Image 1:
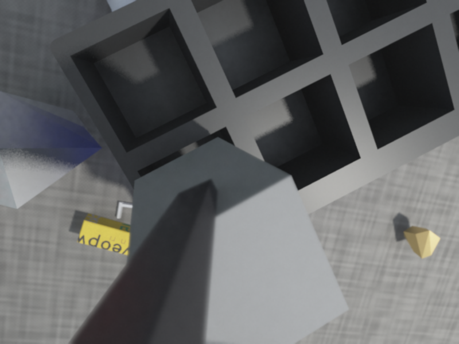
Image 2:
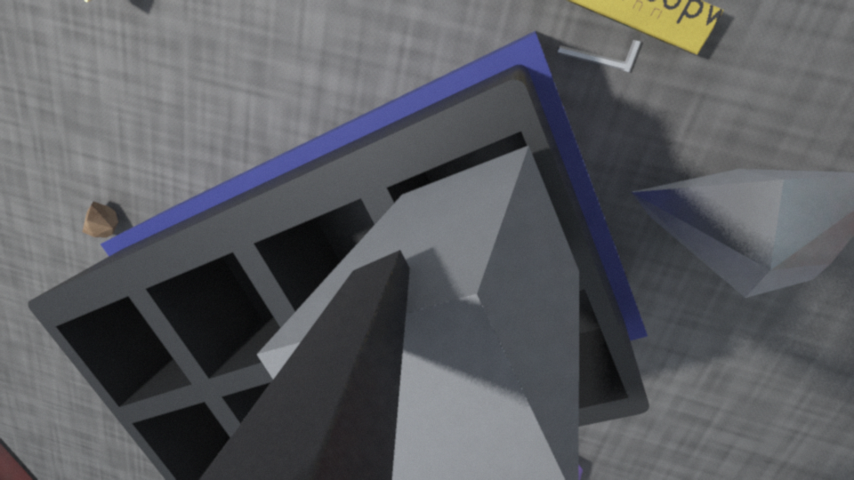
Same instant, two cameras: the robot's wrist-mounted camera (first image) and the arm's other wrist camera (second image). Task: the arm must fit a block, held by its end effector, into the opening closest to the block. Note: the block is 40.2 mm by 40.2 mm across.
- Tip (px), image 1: (197, 197)
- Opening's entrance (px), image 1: (203, 190)
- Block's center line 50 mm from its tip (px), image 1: (222, 241)
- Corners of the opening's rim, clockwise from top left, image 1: (137, 171), (225, 126), (264, 207), (183, 250)
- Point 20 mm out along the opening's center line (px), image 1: (208, 204)
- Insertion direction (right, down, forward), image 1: [-0.17, -0.24, 0.96]
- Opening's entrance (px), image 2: (479, 225)
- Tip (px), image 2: (489, 232)
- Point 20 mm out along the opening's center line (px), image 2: (472, 252)
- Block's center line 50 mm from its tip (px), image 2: (451, 328)
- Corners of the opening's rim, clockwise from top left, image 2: (386, 187), (521, 130), (574, 263), (445, 304)
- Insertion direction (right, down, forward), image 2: [0.19, -0.40, 0.90]
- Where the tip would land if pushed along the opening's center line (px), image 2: (491, 223)
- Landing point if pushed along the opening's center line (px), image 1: (196, 192)
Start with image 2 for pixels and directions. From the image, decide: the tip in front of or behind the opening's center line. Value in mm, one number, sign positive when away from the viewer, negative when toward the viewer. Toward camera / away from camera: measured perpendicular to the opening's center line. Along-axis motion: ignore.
-1.5
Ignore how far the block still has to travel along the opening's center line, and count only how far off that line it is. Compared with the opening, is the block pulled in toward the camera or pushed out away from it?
Pulled in
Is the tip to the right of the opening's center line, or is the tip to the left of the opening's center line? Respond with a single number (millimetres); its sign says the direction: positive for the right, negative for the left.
3.2
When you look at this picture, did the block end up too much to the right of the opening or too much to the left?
right
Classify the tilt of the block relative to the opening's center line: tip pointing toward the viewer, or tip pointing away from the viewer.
Toward
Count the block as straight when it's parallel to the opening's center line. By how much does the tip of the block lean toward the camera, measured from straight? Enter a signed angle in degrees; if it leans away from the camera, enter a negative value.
2°
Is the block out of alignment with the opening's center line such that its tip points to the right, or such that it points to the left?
Right
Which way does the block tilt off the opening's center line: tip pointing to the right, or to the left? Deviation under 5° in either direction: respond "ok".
ok
